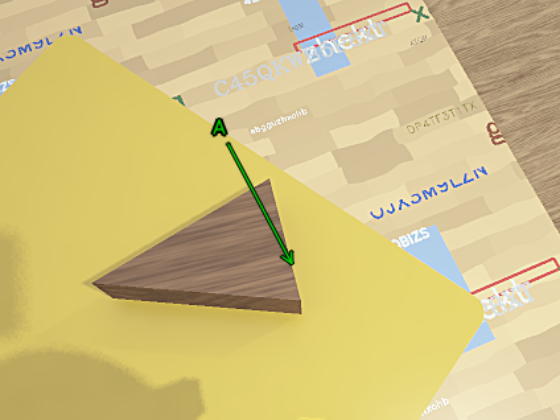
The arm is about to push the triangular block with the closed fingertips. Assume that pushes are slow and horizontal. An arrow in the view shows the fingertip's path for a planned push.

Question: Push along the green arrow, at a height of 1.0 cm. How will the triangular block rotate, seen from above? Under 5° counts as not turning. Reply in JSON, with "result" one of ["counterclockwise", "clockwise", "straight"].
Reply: {"result": "clockwise"}
